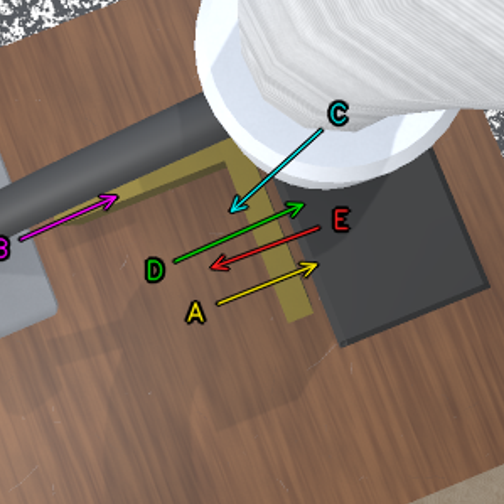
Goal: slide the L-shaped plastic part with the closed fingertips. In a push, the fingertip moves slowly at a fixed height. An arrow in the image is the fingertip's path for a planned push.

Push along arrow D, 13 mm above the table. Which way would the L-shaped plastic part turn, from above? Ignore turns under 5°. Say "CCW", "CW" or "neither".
CCW
